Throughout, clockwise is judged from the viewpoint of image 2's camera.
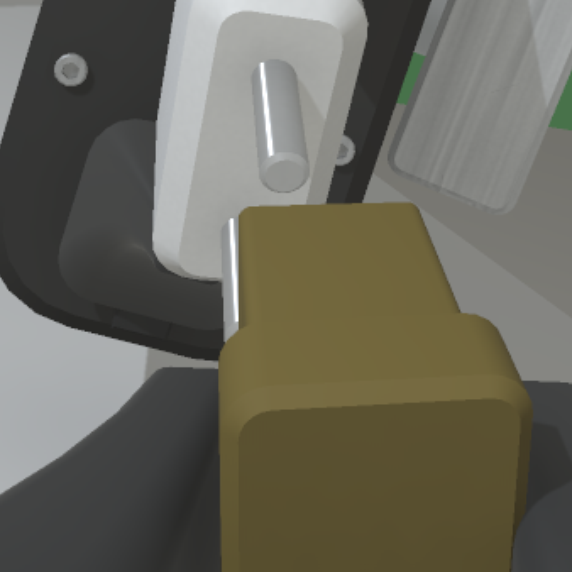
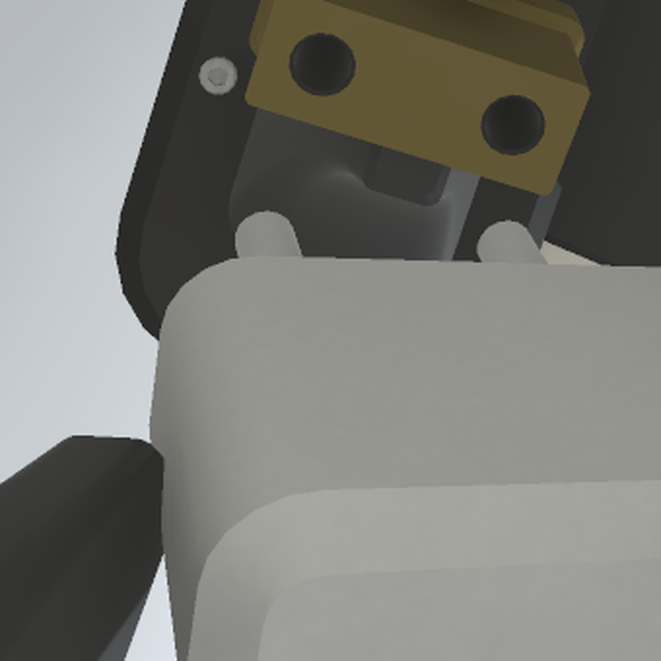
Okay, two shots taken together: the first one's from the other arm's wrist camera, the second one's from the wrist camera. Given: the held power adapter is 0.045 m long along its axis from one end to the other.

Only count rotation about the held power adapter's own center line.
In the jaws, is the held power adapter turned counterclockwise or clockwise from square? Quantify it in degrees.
clockwise, 10°
